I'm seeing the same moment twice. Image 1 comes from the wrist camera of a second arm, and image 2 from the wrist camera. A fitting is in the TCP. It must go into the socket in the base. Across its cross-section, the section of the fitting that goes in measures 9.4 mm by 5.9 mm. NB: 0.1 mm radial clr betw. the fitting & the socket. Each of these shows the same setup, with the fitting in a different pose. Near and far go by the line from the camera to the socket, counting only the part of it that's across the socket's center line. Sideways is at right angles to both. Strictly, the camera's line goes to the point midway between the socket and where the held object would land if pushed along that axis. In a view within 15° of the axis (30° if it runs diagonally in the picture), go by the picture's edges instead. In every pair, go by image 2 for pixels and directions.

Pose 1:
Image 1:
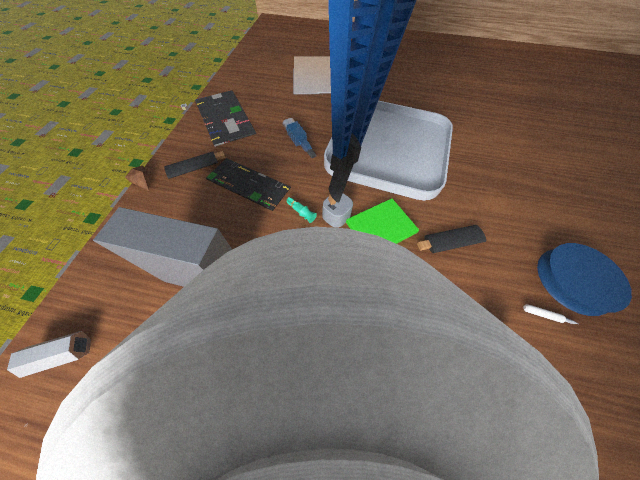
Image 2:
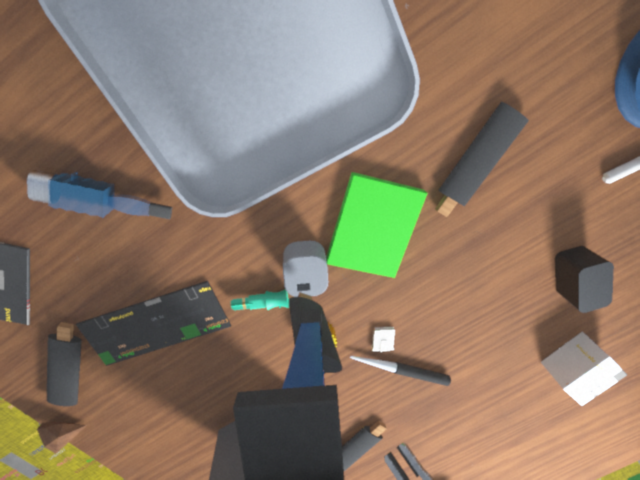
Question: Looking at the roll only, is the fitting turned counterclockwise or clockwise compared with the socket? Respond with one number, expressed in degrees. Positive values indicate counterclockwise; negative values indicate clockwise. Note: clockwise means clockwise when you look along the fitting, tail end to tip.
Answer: -26
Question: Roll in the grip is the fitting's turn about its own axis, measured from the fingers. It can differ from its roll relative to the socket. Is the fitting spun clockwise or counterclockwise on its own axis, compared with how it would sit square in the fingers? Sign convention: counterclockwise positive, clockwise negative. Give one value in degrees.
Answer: -26
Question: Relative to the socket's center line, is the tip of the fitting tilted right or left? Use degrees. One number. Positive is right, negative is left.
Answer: -4
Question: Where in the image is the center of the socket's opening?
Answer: (303,287)

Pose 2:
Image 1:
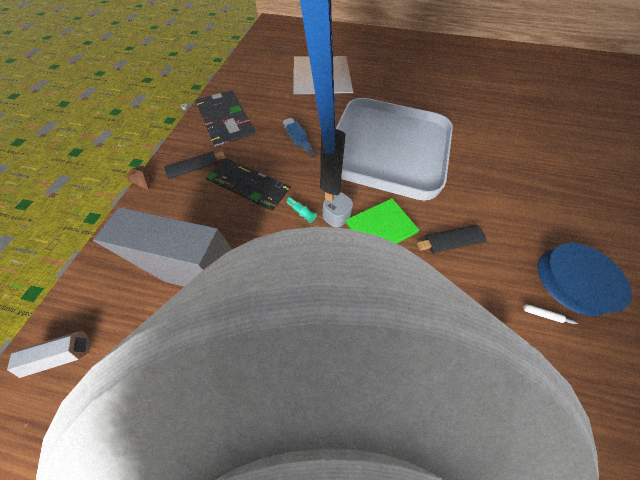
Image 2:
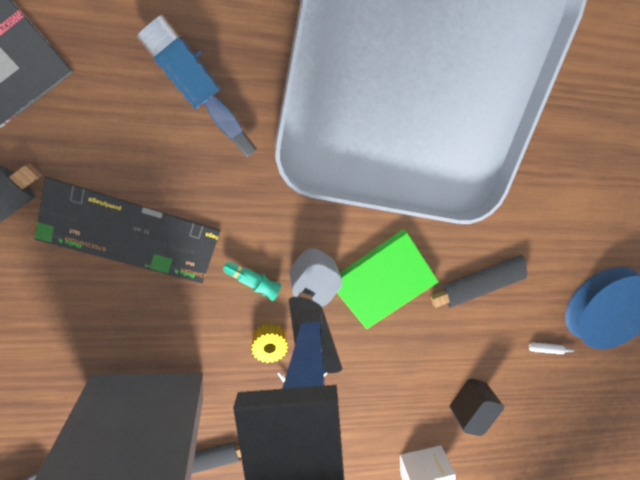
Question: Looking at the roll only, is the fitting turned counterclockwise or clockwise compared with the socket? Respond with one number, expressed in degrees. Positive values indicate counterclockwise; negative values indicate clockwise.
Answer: 13
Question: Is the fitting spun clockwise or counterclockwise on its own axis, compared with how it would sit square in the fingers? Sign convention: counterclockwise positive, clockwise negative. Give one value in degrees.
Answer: -27
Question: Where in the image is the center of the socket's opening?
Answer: (308,293)

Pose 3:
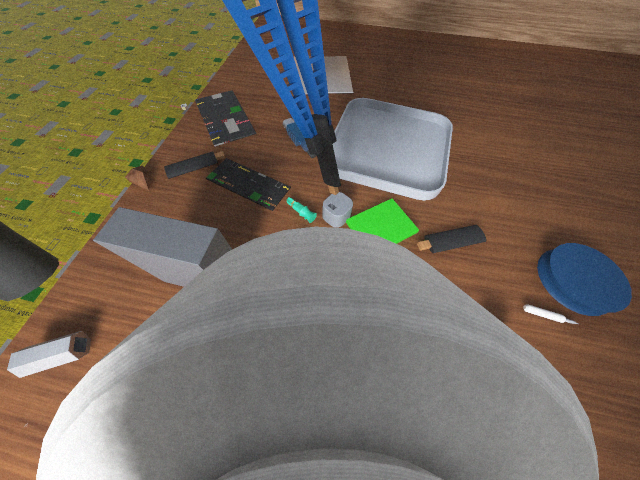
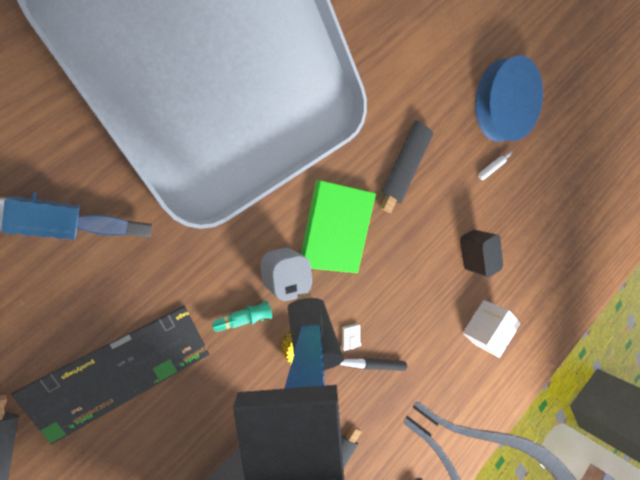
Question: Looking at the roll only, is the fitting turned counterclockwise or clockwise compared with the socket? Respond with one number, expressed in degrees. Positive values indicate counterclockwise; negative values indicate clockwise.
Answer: 0
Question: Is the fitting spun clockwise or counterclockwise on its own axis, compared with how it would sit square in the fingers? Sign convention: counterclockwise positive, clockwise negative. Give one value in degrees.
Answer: 0
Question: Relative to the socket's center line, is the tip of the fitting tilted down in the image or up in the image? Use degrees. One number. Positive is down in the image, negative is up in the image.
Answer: -15
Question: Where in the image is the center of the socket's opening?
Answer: (291,289)

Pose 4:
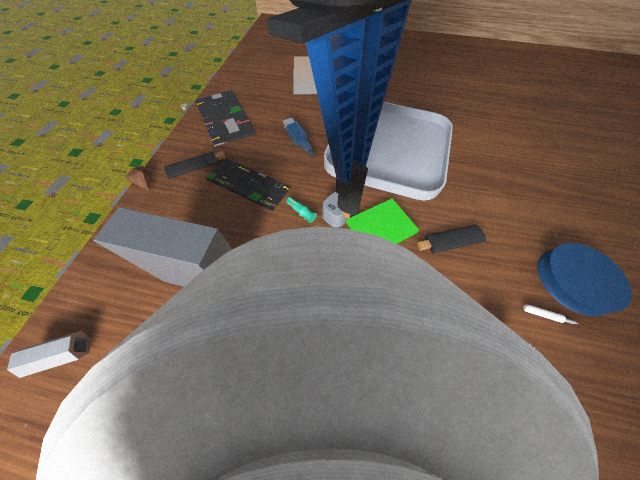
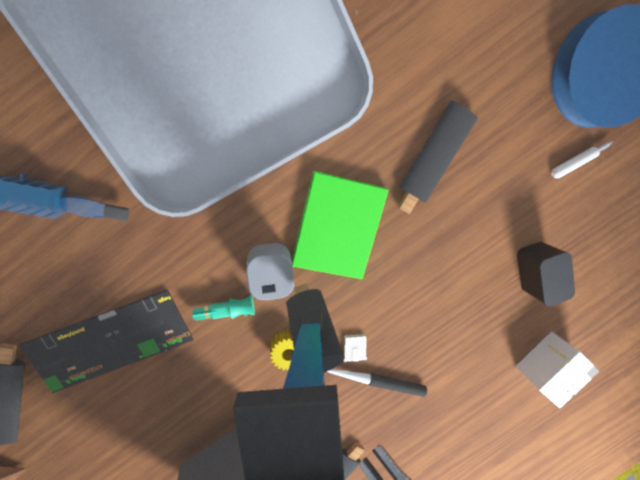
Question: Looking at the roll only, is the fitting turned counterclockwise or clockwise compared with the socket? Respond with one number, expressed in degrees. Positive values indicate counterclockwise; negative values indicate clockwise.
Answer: 14
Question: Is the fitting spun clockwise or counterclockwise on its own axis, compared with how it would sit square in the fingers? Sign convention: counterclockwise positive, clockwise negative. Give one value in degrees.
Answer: 14
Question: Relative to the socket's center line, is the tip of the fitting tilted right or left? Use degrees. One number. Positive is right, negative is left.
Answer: -1
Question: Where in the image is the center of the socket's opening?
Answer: (268,288)
